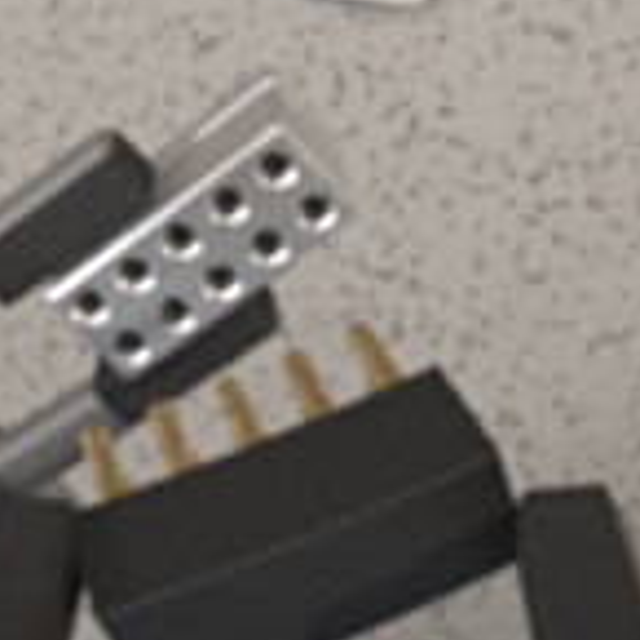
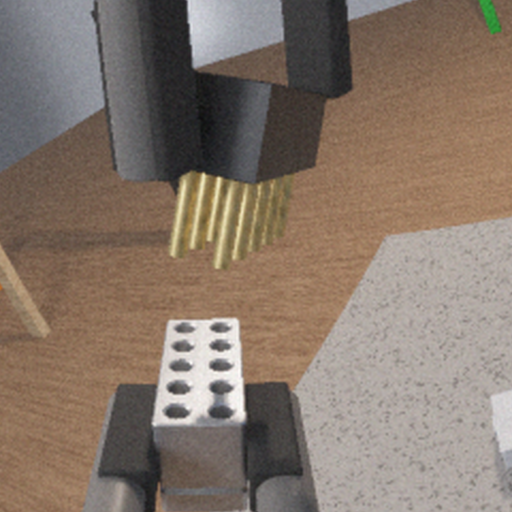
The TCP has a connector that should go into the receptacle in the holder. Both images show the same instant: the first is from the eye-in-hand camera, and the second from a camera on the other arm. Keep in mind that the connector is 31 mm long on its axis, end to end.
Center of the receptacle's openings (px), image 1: (200, 260)
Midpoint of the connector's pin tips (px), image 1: (238, 411)
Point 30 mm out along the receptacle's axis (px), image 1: (200, 385)
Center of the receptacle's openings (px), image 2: (201, 365)
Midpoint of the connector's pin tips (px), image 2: (232, 245)
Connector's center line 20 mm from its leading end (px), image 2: (250, 141)
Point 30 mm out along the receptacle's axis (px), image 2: (194, 232)
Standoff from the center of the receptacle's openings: 27 mm
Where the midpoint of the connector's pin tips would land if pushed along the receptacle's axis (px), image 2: (235, 365)
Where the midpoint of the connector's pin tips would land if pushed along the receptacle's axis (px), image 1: (233, 296)
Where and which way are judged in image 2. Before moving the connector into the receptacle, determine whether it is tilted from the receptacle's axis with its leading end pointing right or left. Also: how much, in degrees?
11 degrees left
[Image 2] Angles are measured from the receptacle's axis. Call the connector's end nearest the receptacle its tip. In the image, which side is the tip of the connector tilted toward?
Left
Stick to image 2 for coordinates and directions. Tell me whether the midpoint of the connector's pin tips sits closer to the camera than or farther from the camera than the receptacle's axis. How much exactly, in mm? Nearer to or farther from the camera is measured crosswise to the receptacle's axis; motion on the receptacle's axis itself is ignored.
0 mm
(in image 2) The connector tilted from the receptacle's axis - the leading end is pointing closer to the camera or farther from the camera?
Closer
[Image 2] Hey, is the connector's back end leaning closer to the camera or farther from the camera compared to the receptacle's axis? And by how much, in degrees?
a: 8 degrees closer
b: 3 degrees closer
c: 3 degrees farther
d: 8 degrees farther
d
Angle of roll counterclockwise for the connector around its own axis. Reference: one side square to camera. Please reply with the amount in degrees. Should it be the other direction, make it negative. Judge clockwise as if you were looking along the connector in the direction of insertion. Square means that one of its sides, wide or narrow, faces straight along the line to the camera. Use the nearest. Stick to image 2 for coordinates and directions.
-18
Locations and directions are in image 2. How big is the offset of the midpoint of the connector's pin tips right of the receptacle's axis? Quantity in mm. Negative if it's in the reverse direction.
7
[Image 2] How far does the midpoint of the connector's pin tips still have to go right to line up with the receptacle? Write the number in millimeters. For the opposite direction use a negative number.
-7
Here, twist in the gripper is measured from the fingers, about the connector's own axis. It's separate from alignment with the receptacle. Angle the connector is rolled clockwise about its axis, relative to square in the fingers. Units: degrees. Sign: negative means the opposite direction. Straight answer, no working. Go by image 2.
-14
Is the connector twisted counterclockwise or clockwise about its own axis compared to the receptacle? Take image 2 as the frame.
Clockwise
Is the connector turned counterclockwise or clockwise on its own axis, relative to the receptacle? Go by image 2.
Clockwise
